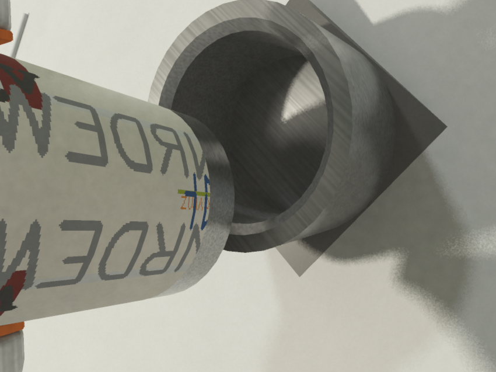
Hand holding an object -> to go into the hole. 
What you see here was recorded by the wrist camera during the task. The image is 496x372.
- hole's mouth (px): (234, 127)
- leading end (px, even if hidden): (167, 202)
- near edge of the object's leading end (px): (231, 206)
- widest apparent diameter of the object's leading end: 160 px
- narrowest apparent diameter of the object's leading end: 117 px
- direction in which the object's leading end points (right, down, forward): [0.50, 0.10, 0.86]
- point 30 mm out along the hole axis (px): (108, 111)
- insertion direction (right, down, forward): [0.50, -0.03, 0.87]
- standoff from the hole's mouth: 0.004 m
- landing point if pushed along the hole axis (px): (181, 201)
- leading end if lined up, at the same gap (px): (221, 125)
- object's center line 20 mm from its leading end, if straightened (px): (82, 211)
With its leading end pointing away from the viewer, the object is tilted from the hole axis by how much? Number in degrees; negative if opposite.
0
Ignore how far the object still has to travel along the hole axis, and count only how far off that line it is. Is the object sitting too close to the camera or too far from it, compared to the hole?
Too far
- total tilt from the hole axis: 7°
